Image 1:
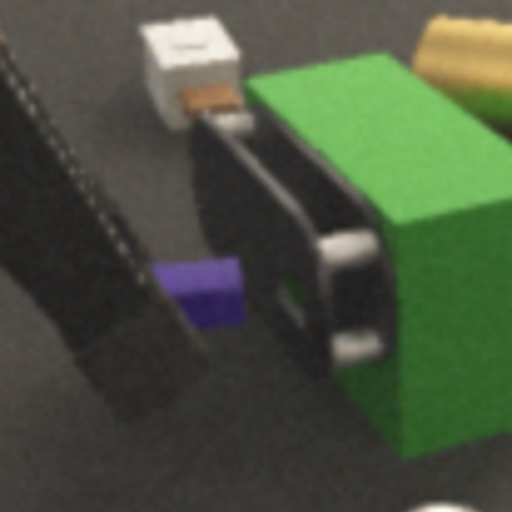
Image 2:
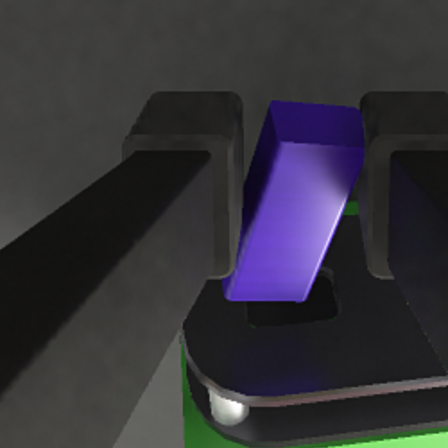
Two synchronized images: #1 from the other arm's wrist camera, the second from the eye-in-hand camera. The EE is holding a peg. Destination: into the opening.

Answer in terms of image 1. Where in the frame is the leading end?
(241, 290)
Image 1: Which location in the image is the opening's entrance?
(287, 286)
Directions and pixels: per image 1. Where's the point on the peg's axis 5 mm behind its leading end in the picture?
(207, 294)
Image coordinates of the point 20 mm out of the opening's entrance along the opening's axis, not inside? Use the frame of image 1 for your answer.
(164, 316)
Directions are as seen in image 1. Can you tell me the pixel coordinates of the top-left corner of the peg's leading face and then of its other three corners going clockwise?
(236, 256), (242, 286), (245, 326), (239, 294)
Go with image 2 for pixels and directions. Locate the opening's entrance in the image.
(291, 296)
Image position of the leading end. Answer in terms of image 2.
(263, 279)
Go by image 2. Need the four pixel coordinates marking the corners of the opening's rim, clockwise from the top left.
(243, 276), (330, 267), (340, 316), (249, 326)
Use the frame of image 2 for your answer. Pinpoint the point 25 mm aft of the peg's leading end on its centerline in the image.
(317, 130)
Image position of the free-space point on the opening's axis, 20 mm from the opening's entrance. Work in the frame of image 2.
(289, 193)
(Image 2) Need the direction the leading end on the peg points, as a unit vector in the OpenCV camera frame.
[-0.26, 0.77, 0.59]
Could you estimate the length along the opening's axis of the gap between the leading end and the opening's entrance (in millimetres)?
8.8 mm
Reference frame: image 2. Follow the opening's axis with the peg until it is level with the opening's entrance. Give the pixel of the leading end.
(265, 321)
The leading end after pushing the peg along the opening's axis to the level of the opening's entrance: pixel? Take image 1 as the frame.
(295, 277)
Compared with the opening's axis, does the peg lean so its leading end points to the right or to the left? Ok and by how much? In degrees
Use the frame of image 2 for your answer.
Left, 15.0°
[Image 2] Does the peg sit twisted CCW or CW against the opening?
It sits twisted 2.7° CCW.
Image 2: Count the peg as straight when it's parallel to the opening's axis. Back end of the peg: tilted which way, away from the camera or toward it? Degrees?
Away from the camera, 1.7°
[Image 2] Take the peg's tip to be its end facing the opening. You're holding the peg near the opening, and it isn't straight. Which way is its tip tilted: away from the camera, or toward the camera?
toward
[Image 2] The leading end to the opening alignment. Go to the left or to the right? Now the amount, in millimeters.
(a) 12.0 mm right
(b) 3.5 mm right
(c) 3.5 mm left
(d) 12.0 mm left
b
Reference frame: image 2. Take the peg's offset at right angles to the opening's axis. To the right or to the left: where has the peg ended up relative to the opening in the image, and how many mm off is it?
To the left, 3.5 mm
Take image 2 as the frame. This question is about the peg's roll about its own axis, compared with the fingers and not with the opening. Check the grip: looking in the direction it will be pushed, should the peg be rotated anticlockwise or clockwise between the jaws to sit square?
It should be rotated clockwise between the jaws.
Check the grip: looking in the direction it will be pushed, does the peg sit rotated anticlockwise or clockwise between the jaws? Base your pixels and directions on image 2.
It sits rotated anticlockwise between the jaws.
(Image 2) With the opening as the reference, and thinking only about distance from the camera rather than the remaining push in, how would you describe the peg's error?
Closer to the camera than the target
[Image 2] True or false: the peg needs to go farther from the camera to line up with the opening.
True
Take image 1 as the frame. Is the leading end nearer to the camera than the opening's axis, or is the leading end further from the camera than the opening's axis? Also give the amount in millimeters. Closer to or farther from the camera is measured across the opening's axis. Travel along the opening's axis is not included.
Nearer, 5.1 mm
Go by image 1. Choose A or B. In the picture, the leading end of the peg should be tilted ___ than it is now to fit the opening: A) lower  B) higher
B
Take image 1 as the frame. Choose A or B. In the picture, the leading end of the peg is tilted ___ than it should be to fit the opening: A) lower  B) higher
A
